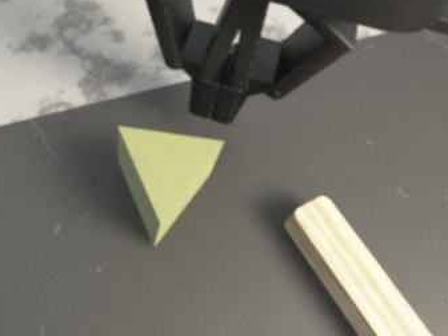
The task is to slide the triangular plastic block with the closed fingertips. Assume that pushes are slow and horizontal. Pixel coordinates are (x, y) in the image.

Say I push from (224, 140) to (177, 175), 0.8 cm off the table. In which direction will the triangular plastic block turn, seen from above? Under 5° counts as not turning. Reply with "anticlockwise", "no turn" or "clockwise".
clockwise
